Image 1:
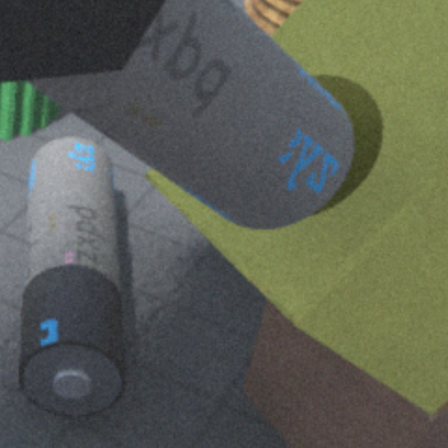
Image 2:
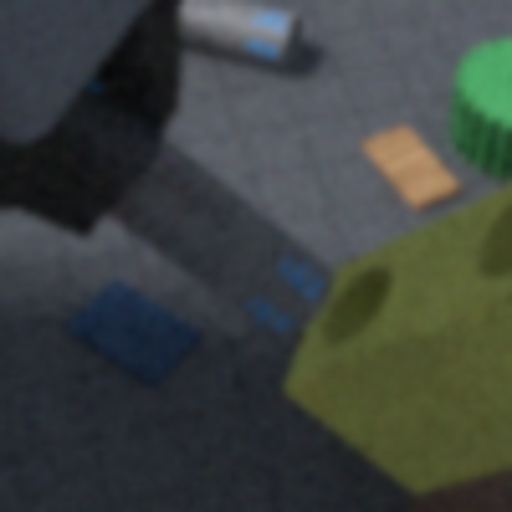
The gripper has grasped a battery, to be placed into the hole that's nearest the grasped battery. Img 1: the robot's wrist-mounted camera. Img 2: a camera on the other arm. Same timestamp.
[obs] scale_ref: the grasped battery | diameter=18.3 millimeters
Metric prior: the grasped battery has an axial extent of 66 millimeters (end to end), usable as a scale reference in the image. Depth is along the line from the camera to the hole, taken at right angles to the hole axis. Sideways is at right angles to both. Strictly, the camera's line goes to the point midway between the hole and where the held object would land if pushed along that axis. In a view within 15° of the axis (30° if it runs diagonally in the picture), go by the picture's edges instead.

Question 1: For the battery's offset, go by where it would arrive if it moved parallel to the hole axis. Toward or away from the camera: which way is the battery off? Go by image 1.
Toward the camera

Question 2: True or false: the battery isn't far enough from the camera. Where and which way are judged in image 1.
True

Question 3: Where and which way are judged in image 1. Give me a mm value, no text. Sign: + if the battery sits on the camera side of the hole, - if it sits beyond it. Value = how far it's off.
6.0

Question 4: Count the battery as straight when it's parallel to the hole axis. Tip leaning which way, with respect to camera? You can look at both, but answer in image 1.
Away from the camera.

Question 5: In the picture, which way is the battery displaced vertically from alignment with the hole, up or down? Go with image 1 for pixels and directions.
Down

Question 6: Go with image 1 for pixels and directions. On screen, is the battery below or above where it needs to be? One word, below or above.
below

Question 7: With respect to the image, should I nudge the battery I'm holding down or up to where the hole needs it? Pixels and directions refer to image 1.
up
